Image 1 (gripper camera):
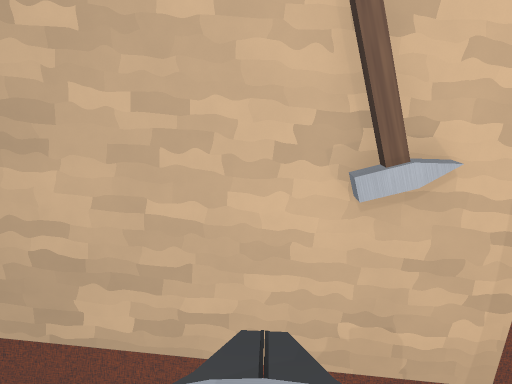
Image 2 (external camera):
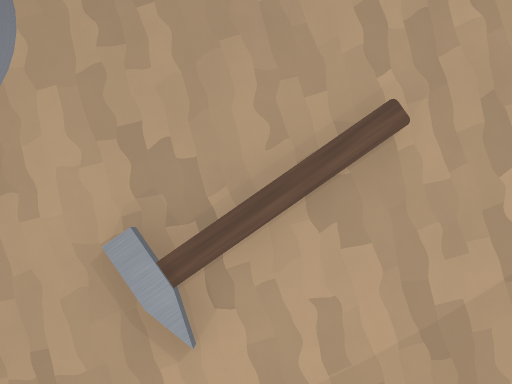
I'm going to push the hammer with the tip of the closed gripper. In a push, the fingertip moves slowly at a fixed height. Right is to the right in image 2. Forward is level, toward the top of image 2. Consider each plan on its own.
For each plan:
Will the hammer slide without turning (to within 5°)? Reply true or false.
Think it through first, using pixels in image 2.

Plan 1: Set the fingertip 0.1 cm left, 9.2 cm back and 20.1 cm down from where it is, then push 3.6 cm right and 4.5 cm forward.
Center of mass: (166, 269)
Path: (86, 277) to (144, 204)
Looking along the push, its line passes 3.6 cm left of the center of mass.
Pushing on the left turns it clockwise.
Answer: false

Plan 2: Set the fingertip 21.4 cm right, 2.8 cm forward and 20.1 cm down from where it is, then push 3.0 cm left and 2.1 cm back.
Center of mass: (166, 269)
Path: (429, 86) to (382, 118)
The line of the push goes through the center of mass.
That leaves almost no lever to turn it.
Answer: true

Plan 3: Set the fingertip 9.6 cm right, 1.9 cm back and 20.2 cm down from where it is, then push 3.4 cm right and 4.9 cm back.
Center of mass: (166, 269)
Path: (240, 159) to (295, 237)
Looking along the push, its line passes 7.7 cm left of the center of mass.
Pushing on the left turns it clockwise.
Answer: false

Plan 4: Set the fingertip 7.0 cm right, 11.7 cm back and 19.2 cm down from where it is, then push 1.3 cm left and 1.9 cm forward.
Center of mass: (166, 269)
Path: (199, 319) to (178, 289)
The line of the push goes through the center of mass.
That leaves almost no lever to turn it.
Answer: true
